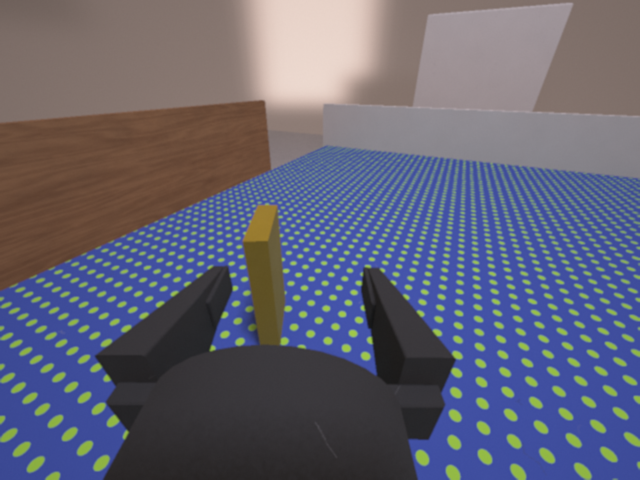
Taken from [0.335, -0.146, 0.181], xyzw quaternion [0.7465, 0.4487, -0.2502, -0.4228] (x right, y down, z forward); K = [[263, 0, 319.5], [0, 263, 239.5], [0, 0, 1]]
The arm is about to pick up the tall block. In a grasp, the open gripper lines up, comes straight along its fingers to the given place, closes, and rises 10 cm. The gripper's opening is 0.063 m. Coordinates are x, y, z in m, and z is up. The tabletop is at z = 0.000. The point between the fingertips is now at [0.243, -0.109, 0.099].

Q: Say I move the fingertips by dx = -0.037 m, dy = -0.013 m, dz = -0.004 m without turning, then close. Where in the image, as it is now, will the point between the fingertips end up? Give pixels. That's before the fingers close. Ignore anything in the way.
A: [250, 253]

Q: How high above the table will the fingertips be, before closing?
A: 0.096 m

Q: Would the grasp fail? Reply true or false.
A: true

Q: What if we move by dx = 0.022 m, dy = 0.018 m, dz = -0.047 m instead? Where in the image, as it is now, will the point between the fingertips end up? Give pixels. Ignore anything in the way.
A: [347, 359]

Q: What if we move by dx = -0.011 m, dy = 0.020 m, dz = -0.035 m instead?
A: [321, 303]
